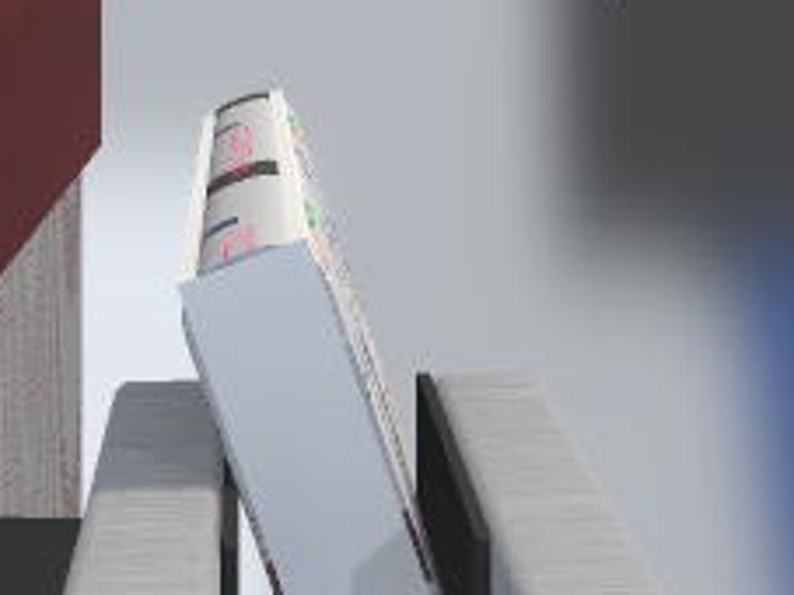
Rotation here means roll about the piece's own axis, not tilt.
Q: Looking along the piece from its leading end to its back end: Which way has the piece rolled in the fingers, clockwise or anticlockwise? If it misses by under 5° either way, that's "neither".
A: Clockwise

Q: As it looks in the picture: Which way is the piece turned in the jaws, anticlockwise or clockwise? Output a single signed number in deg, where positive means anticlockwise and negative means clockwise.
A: 19
